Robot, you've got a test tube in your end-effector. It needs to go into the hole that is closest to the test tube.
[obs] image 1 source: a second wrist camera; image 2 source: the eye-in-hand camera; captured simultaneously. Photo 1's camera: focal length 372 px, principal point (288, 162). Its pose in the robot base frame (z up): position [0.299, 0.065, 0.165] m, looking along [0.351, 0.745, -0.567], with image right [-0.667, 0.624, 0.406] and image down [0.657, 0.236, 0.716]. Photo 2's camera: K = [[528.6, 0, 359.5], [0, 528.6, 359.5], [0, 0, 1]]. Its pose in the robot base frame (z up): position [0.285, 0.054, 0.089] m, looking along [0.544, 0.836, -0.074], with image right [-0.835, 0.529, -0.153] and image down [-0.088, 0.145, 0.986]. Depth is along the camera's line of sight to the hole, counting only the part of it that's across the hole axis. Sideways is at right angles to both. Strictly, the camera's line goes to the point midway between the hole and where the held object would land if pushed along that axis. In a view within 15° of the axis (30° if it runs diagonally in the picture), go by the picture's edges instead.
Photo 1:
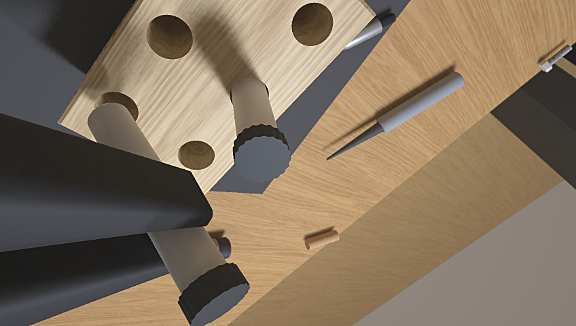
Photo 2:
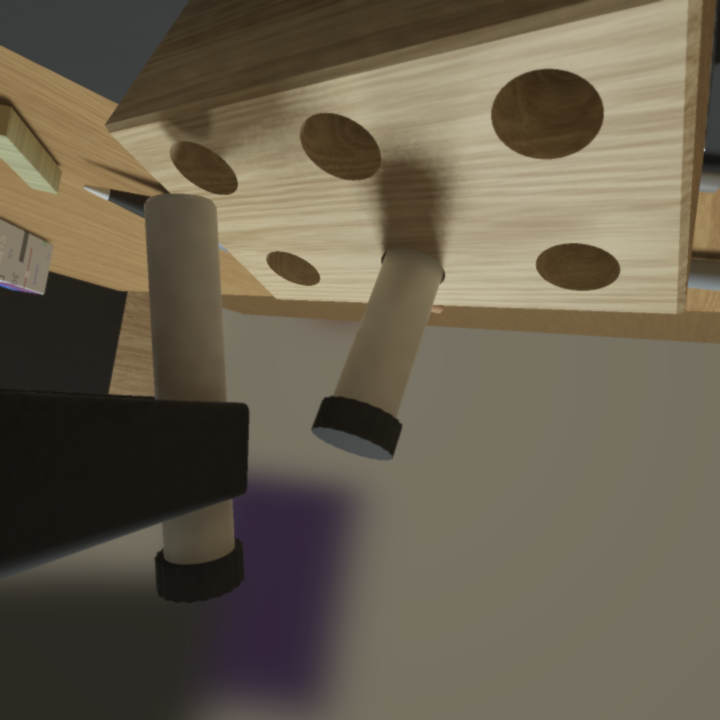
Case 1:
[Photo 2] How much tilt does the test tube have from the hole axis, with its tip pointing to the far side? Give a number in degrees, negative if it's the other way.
-11

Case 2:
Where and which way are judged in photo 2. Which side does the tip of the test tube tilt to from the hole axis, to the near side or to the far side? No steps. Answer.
near side

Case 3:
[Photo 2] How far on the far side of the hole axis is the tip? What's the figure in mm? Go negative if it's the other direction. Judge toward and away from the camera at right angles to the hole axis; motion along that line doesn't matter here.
-3.3

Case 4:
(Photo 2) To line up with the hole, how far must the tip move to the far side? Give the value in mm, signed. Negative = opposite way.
3.3

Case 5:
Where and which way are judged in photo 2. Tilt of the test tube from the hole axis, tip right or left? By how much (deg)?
left, 30°
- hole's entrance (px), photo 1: (116, 110)
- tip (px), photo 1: (107, 117)
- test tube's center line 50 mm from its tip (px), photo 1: (173, 226)
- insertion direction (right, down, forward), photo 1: [-0.17, -0.59, 0.79]
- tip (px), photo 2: (181, 202)
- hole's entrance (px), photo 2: (204, 169)
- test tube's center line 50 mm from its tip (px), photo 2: (194, 452)
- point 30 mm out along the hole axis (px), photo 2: (137, 287)
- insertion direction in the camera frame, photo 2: [0.32, -0.88, 0.35]
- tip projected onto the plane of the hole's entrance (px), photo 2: (204, 160)
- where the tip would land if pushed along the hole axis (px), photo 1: (114, 102)

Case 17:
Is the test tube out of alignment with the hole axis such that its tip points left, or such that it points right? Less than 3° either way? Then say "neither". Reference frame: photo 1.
left

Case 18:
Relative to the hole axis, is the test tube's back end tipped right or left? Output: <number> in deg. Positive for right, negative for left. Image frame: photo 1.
32
